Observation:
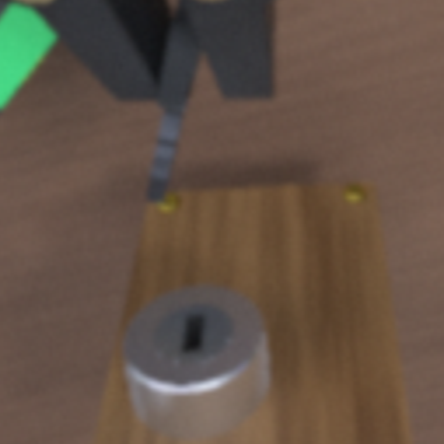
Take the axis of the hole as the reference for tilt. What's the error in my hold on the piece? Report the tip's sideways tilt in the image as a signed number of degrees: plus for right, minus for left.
-16°

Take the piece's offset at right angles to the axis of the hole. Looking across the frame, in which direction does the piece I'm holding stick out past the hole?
To the left.

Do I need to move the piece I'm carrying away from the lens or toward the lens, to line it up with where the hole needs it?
I need to move it away from the lens.
